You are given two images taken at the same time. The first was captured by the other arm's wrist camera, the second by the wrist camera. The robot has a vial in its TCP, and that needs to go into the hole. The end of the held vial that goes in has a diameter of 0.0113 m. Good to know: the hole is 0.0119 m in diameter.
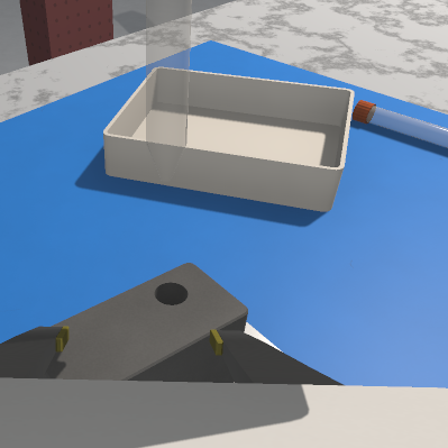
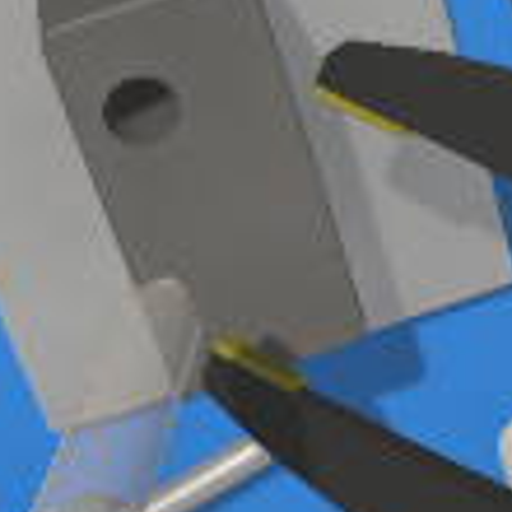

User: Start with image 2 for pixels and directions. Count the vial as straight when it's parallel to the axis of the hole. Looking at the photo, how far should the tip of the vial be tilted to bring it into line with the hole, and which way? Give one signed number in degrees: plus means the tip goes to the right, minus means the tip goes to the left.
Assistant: -14°

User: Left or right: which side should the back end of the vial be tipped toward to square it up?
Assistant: Right

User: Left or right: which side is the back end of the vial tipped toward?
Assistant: Left

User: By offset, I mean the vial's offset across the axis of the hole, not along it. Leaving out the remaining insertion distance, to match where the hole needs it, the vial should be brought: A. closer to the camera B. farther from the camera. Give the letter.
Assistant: A

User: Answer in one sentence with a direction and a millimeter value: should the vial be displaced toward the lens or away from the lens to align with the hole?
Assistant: It should be displaced 3.4 mm toward the lens.

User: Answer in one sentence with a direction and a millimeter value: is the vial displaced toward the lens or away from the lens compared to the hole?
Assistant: It is displaced 3.4 mm away from the lens.

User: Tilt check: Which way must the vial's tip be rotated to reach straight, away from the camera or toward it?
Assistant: The tip must be rotated 7° toward the camera.
